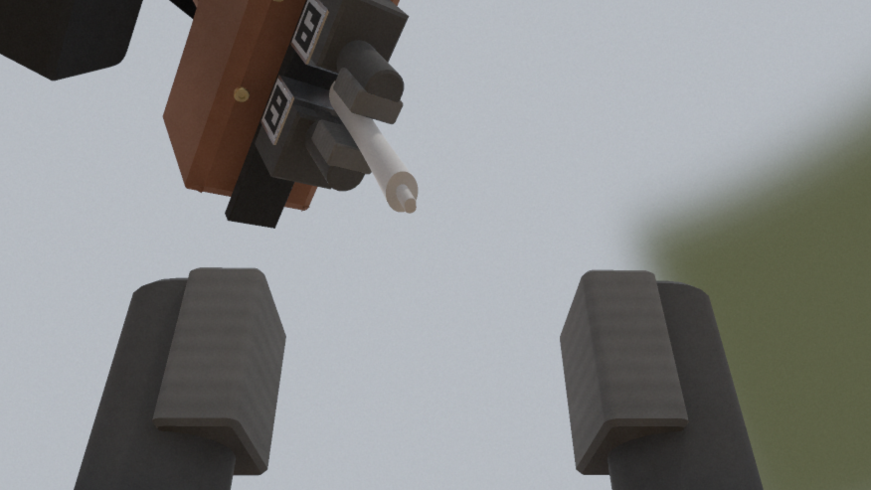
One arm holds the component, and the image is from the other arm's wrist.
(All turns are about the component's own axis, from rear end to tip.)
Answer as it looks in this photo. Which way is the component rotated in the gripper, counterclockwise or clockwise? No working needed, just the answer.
Counterclockwise
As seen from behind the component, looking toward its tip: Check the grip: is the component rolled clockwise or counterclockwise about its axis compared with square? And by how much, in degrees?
Clockwise, 32 degrees
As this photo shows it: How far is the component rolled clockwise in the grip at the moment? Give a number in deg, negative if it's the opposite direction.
-32
